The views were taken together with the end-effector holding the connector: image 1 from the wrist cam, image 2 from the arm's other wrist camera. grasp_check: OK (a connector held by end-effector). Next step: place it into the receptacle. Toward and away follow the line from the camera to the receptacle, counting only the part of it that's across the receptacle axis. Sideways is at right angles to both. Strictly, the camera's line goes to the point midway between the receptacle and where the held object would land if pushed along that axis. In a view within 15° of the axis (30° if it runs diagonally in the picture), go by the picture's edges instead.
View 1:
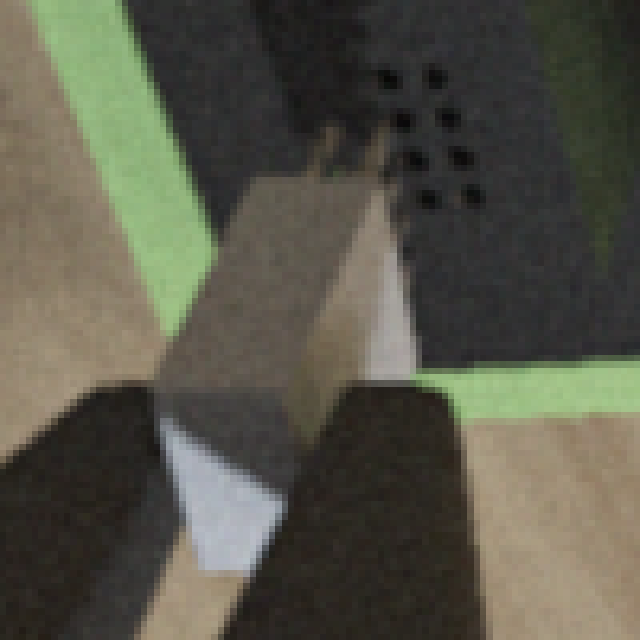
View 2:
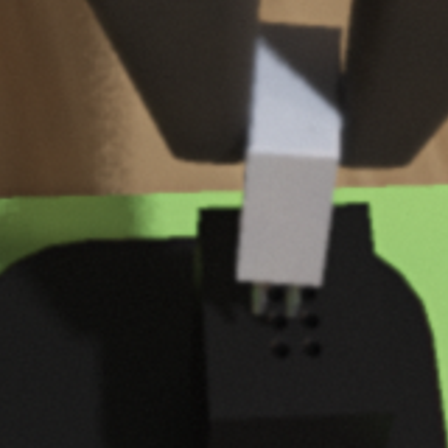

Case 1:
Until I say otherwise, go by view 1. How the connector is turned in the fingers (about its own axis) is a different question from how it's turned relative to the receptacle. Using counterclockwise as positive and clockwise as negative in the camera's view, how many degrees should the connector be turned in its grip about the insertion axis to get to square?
+3°
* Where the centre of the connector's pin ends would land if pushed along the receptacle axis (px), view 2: (272, 303)
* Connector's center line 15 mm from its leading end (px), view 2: (288, 157)
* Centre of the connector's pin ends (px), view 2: (276, 267)
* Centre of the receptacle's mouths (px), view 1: (430, 140)
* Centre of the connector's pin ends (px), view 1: (372, 195)
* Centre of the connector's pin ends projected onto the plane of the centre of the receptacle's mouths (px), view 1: (398, 137)
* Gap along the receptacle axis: 5.6 mm
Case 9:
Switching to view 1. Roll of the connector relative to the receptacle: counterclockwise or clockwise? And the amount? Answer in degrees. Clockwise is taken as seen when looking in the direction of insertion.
Clockwise, 7°
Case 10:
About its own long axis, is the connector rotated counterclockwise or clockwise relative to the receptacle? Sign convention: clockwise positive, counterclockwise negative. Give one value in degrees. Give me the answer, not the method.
7
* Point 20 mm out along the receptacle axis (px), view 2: (310, 165)
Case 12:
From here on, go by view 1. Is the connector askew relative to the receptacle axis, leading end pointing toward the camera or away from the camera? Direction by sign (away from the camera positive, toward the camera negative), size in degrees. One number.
0
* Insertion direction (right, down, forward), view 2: [-0.05, 0.61, 0.79]
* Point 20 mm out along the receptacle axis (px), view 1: (331, 364)
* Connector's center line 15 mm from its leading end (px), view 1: (293, 368)
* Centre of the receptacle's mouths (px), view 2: (293, 306)
